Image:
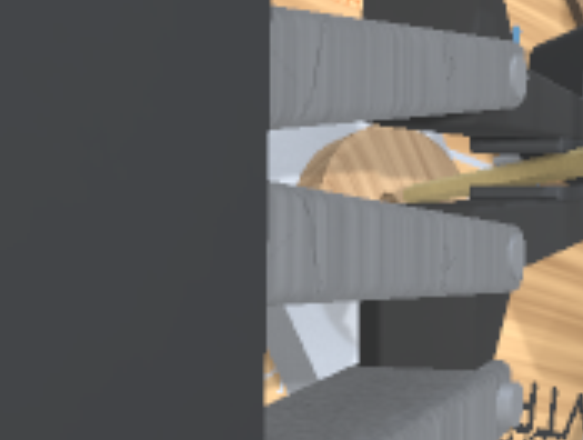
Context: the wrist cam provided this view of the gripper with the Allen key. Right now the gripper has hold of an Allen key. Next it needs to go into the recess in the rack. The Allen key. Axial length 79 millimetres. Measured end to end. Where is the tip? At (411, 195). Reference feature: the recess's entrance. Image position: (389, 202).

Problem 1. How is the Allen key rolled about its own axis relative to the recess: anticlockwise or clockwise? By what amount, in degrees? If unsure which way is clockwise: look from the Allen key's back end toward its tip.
Hard to tell from this view: probably between 38 degrees clockwise and 7 degrees anticlockwise. A closer look or another angle would help.

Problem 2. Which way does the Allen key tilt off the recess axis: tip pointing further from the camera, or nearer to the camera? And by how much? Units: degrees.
16 degrees further

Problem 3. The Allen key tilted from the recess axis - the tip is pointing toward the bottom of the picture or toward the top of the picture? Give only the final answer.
up

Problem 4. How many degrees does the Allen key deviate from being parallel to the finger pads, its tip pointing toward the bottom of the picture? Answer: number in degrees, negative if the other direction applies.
5

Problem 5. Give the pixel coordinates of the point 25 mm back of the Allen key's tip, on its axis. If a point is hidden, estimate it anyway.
(467, 184)

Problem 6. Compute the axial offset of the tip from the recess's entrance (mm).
7

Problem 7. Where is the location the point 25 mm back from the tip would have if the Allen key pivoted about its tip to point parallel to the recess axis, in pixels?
(500, 166)

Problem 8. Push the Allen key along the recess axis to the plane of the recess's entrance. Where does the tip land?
(389, 202)
